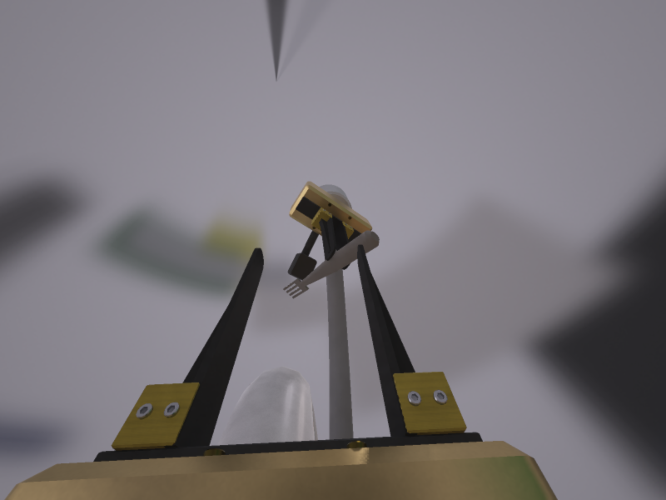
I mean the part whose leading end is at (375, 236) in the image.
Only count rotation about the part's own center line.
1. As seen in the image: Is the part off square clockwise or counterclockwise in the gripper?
Clockwise
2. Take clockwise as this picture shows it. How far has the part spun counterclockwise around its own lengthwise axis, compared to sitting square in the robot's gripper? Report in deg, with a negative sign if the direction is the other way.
-15
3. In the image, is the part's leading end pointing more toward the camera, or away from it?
Toward
